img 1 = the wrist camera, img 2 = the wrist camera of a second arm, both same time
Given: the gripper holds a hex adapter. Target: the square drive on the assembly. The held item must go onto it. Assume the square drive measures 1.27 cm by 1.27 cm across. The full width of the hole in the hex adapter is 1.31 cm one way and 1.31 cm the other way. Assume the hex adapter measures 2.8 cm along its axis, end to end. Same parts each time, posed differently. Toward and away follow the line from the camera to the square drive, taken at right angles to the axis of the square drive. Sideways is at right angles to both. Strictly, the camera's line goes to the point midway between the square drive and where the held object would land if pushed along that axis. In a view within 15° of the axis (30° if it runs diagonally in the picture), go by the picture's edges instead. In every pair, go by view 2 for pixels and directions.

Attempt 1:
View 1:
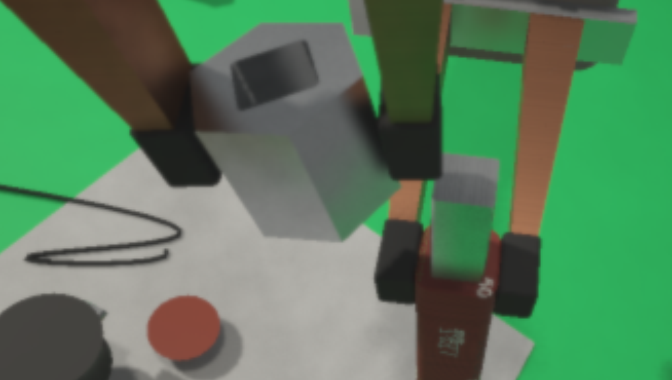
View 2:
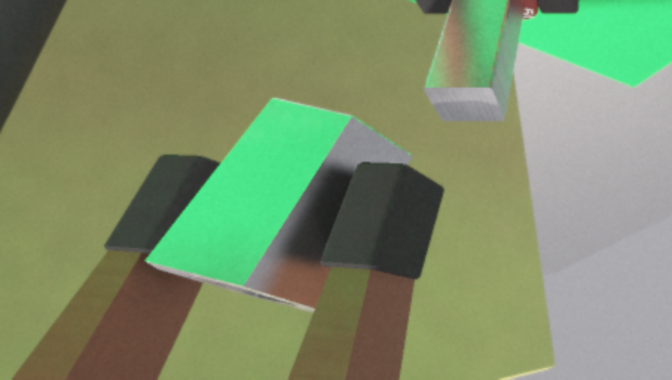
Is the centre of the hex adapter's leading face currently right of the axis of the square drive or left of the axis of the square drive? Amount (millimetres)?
left, 19.9 mm
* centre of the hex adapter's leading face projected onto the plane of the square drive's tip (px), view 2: [346, 124]

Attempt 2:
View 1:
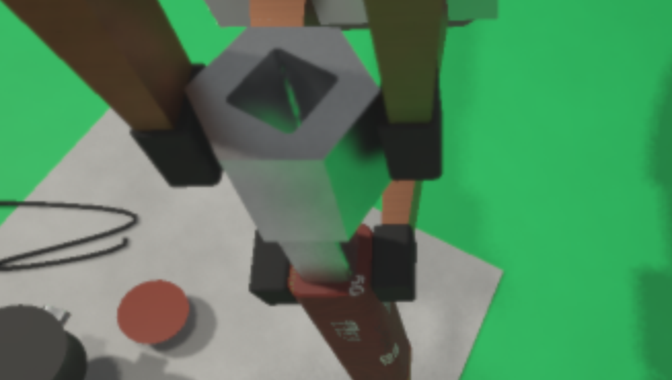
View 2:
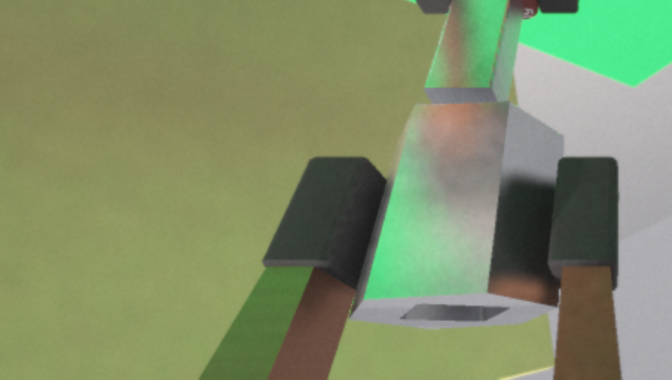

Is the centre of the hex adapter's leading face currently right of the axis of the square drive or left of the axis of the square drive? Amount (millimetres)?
right, 4.1 mm
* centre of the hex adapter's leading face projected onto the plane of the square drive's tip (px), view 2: [488, 105]

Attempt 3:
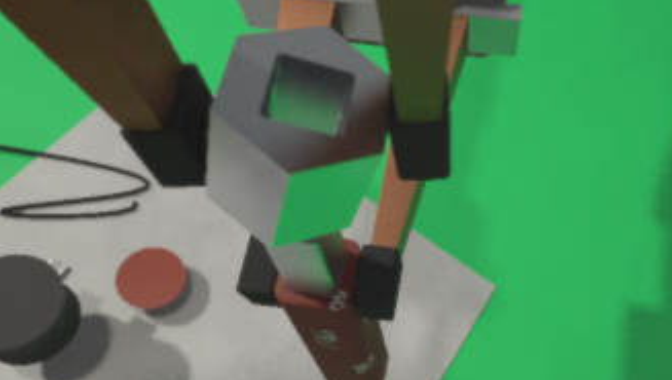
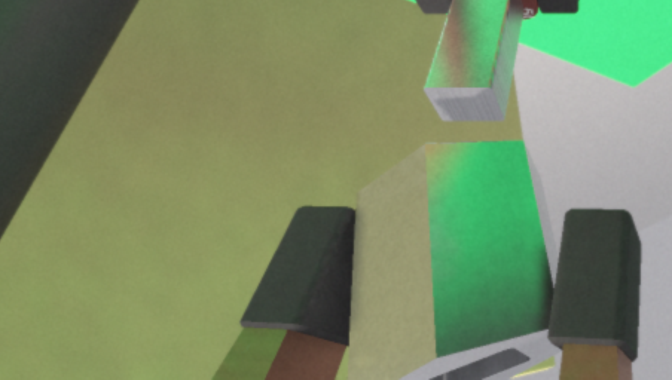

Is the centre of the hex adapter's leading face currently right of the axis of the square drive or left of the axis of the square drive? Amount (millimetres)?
right, 1.7 mm
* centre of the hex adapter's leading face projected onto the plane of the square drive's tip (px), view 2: [475, 105]
